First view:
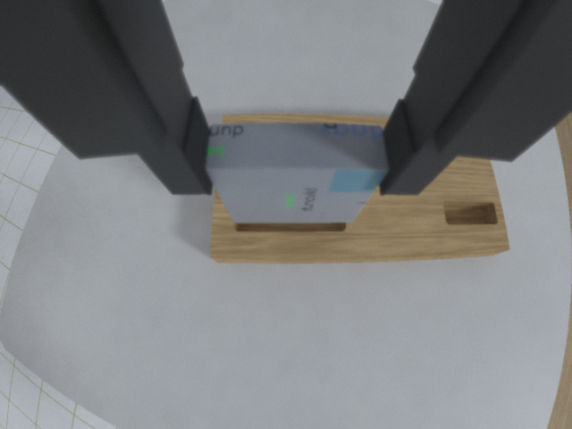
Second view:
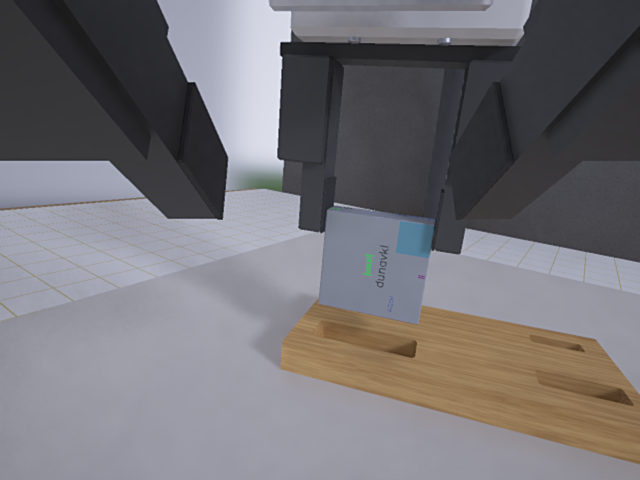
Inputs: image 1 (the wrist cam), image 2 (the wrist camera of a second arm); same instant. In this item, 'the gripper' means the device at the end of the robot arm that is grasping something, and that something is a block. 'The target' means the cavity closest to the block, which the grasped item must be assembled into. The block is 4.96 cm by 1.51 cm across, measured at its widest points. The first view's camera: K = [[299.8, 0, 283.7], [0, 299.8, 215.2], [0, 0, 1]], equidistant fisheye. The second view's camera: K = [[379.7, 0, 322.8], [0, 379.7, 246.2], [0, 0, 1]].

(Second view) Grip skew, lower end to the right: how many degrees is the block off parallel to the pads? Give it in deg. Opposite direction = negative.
0

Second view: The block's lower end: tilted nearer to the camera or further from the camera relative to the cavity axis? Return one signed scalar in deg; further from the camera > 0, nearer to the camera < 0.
0

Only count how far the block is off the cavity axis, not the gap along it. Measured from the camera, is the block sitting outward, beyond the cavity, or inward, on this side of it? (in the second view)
Inward

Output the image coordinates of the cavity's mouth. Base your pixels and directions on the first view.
(290, 212)

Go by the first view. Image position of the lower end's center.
(293, 205)

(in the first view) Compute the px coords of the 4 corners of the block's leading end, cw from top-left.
(234, 189), (350, 189), (352, 222), (232, 223)

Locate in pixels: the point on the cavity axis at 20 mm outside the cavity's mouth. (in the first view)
(291, 196)

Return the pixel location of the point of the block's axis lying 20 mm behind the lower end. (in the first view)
(294, 186)

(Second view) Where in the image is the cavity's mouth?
(364, 337)

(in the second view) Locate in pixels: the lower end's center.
(369, 308)

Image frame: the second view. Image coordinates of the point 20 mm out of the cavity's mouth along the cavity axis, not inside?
(369, 302)

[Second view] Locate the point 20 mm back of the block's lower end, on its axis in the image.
(373, 270)

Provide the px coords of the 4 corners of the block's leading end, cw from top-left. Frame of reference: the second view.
(326, 293), (420, 312), (418, 325), (317, 304)

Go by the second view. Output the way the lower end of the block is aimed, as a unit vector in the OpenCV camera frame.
[-0.09, 0.96, 0.27]

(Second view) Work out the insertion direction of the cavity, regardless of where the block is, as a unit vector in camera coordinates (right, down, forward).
[-0.09, 0.96, 0.27]

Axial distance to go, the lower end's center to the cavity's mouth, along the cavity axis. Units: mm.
18 mm

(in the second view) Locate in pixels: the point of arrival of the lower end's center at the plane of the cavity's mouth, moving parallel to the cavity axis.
(364, 340)

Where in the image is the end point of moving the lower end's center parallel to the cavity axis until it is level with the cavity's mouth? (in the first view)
(291, 219)
